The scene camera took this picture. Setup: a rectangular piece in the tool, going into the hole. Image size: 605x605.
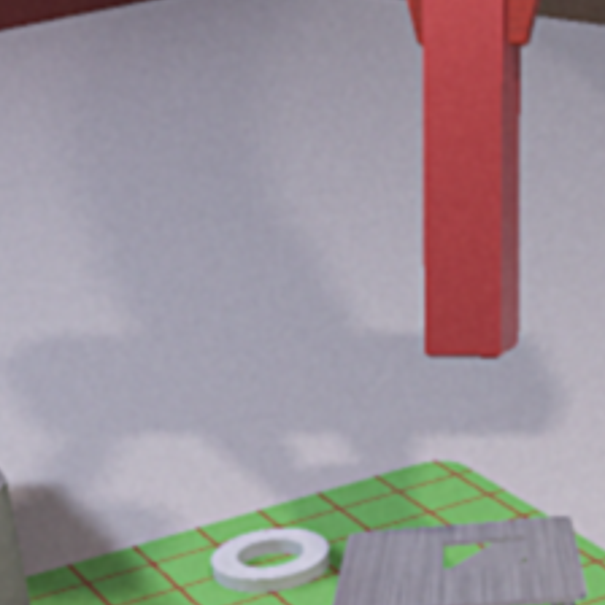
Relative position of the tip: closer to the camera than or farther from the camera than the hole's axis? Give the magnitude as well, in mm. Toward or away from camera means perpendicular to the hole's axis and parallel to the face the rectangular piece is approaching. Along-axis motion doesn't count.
Unclear from this view: probably between 12.0 mm closer and 1.0 mm farther. I'd look again from closer, or from another side.
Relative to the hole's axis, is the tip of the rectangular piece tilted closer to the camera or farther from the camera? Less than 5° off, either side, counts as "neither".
neither
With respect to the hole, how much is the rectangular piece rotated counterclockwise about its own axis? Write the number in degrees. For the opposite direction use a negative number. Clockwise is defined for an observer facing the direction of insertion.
-11
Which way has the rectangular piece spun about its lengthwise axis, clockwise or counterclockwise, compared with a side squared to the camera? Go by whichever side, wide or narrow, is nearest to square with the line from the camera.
clockwise
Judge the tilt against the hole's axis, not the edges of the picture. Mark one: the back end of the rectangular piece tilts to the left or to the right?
right
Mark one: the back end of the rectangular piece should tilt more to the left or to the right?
left
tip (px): [472, 352]
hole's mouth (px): [484, 551]
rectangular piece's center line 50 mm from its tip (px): [472, 162]
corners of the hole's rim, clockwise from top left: [443, 541], [524, 534], [527, 561], [442, 568]
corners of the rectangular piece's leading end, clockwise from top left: [429, 357], [449, 346], [514, 347], [496, 358]
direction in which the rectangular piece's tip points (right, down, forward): [0.00, 0.98, 0.20]
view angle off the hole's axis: 76°
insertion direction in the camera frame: [0.09, 0.97, 0.23]
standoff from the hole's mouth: 55.0 mm
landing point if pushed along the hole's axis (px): [489, 551]
